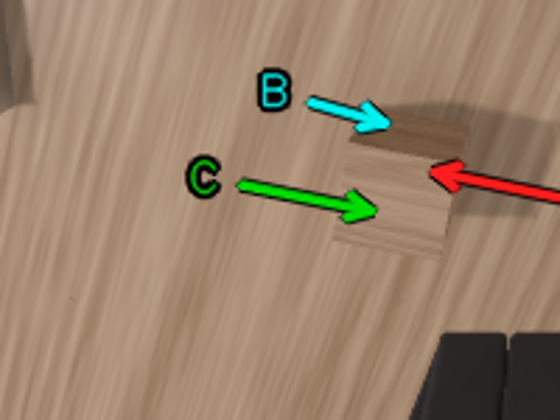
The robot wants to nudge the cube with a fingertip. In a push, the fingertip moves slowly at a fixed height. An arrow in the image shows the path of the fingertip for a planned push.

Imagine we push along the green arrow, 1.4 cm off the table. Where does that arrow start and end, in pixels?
From [242, 185] to [370, 211]

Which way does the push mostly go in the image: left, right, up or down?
right

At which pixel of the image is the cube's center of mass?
[404, 181]

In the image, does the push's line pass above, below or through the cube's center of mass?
Below it

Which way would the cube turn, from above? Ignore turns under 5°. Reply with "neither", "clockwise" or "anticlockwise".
anticlockwise
